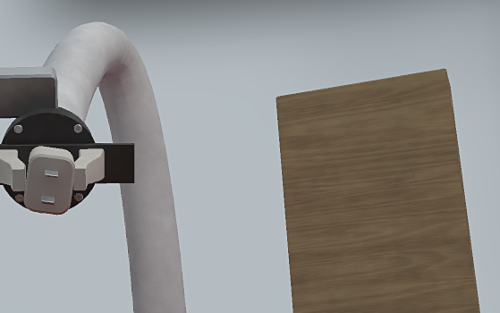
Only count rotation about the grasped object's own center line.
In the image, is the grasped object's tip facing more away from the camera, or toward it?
toward

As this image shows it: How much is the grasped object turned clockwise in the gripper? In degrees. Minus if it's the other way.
9

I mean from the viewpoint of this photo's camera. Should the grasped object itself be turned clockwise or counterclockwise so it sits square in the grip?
counterclockwise
